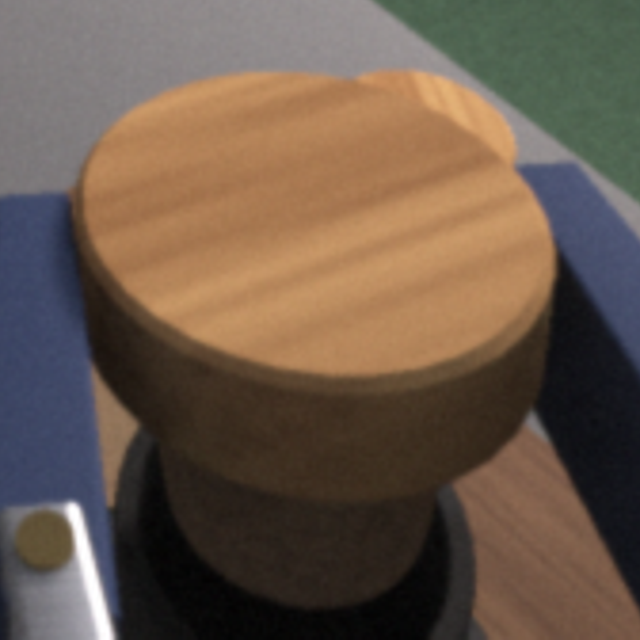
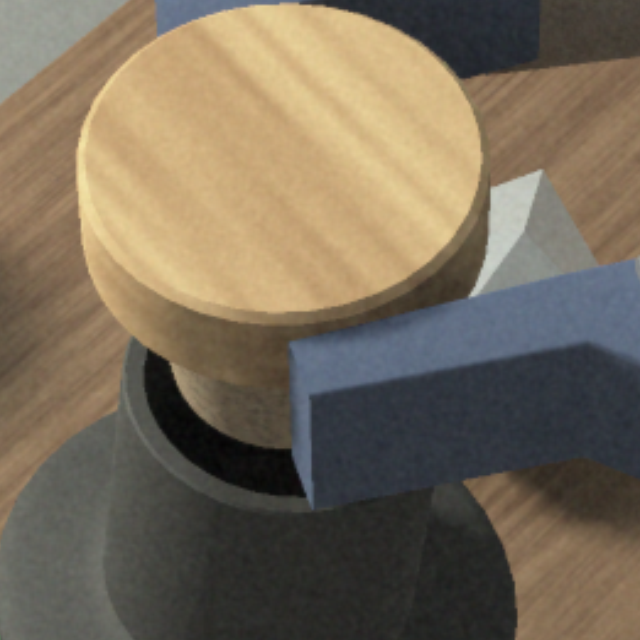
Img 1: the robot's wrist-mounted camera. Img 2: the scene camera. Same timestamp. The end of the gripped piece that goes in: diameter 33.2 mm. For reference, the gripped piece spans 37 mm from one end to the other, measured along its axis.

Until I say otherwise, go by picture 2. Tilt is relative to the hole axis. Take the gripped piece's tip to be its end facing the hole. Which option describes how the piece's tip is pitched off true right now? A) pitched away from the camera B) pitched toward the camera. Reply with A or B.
A

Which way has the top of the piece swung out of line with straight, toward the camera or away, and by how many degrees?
Toward the camera, 3°

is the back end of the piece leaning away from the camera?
no

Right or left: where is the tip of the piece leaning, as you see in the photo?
right

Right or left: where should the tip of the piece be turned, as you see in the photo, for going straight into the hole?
left
